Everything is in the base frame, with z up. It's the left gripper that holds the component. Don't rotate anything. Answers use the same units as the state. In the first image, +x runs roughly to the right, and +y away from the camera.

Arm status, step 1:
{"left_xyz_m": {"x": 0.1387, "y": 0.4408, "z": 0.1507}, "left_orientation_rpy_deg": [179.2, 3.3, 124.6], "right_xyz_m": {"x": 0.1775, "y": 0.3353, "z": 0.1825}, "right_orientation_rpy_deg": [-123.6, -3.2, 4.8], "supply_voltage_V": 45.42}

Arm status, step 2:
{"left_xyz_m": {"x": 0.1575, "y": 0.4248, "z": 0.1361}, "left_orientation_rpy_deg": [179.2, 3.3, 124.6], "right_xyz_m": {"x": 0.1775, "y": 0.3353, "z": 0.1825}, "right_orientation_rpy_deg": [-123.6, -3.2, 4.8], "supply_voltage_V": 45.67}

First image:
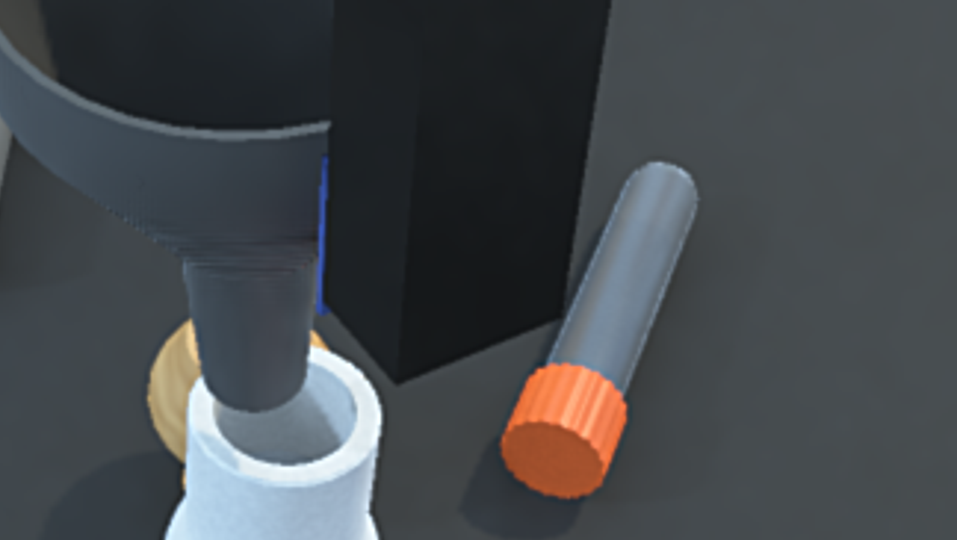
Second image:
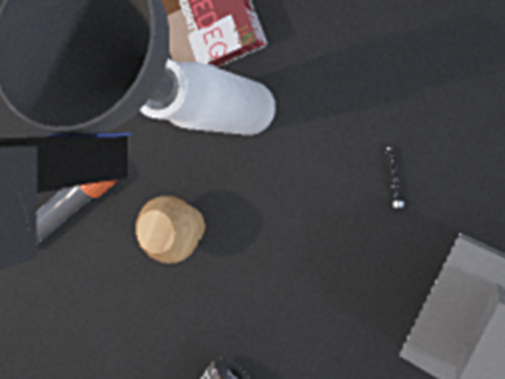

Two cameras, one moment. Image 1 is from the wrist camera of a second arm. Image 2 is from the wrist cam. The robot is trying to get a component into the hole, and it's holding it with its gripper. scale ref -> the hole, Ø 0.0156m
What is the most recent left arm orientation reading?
[179.2, 3.3, 124.6]
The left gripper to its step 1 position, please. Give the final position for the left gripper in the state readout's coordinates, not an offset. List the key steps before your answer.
Now at {"x": 0.1575, "y": 0.4248, "z": 0.1361}
Move by {"x": -0.0188, "y": 0.0160, "z": 0.0146}
x: 0.1575 - 0.0188 = 0.1387
y: 0.4248 + 0.0160 = 0.4408
z: 0.1361 + 0.0146 = 0.1507
=> {"x": 0.1387, "y": 0.4408, "z": 0.1507}
